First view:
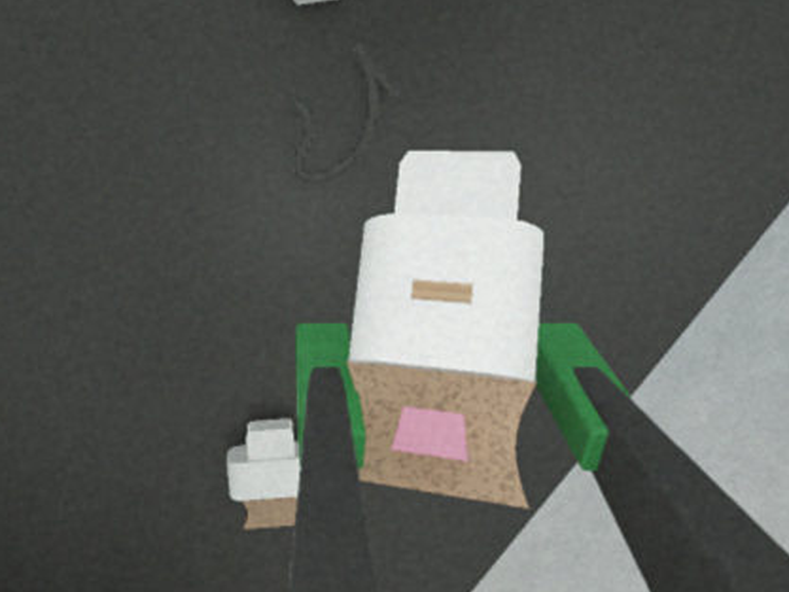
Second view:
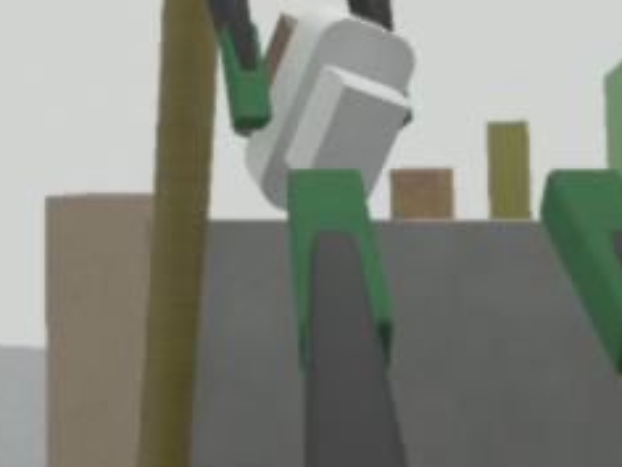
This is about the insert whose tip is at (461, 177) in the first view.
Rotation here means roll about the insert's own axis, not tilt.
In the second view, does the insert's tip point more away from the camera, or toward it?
toward
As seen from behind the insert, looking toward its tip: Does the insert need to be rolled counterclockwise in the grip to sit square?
no
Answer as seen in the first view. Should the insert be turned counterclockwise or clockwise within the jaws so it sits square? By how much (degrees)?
16.4 deg clockwise
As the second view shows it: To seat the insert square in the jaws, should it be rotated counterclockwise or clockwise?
counterclockwise
